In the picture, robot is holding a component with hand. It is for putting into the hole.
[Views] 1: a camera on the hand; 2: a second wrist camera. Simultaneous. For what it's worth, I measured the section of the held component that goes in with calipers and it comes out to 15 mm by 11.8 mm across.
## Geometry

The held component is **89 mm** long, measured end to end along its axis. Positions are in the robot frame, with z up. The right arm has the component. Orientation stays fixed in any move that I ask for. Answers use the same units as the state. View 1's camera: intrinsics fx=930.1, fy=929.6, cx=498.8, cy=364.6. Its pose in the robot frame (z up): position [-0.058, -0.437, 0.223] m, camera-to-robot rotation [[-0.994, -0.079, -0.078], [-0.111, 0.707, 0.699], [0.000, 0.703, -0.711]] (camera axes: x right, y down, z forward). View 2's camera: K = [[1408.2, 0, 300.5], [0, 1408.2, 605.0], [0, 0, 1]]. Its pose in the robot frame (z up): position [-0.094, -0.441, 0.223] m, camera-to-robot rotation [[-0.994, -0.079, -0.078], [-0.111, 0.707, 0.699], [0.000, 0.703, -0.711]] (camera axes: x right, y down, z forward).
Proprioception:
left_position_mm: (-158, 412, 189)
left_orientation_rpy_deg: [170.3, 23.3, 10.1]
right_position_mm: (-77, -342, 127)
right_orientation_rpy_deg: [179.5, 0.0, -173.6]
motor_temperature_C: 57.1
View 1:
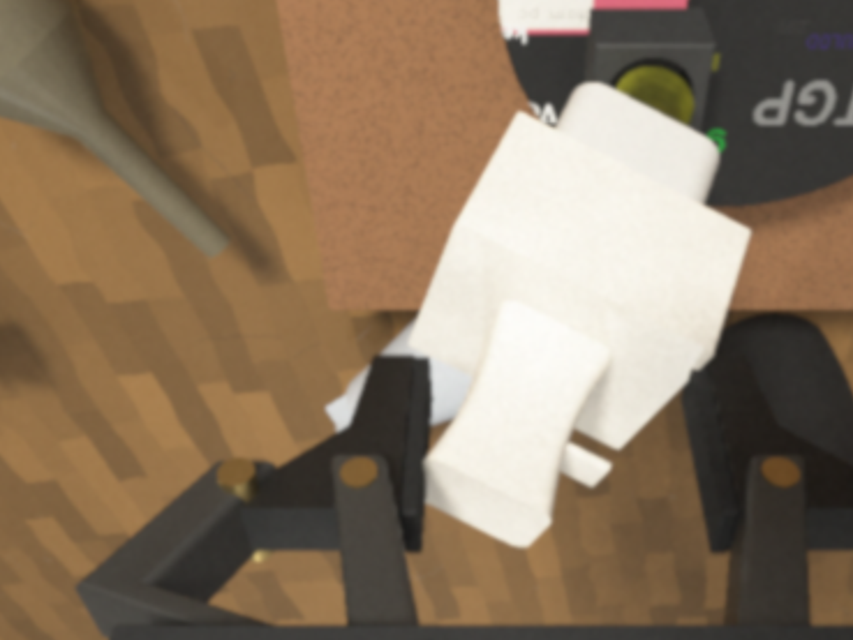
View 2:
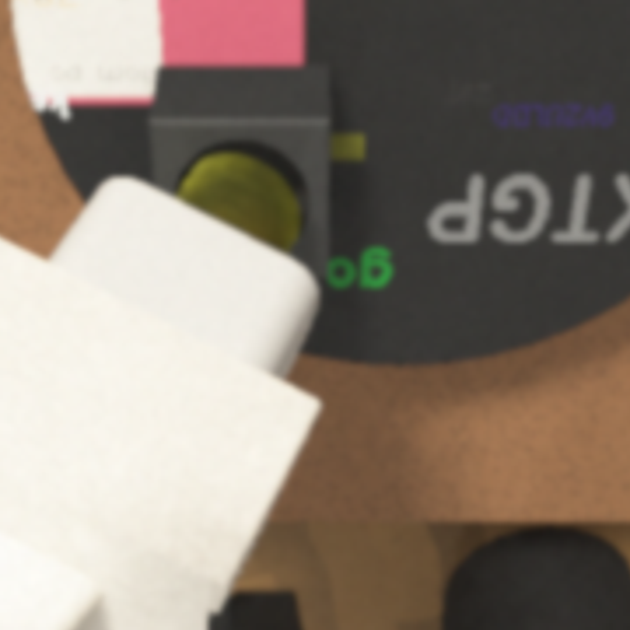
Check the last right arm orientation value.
[179.5, 0.0, -173.6]

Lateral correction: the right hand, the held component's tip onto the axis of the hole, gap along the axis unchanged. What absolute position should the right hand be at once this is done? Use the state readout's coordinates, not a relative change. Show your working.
Now at (-77, -342, 127)
Move by (0, 2, 0)
x: -77 + 0 = -77
y: -342 + 2 = -340
z: 127 + 0 = 127
=> (-77, -340, 127)

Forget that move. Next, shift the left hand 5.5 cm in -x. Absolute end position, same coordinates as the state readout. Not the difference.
(-213, 412, 189)
